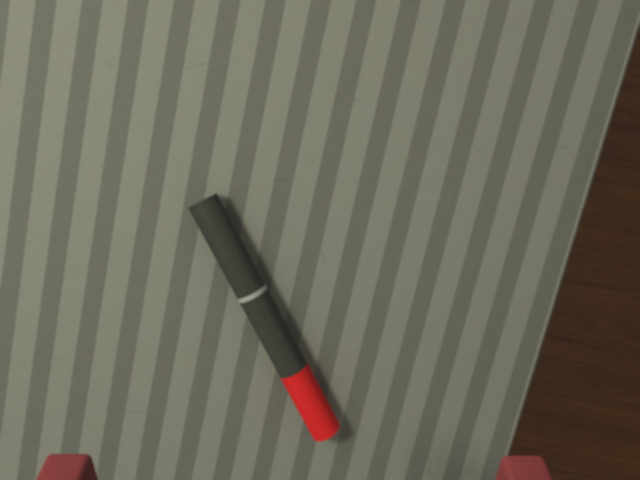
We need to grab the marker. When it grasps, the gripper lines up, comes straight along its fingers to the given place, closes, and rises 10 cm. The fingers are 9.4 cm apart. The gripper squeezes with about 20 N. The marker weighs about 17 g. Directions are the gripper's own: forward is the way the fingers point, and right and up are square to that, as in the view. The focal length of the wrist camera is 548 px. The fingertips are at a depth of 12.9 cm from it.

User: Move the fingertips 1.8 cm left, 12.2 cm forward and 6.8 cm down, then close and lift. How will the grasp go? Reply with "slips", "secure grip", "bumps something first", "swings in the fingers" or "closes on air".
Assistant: closes on air
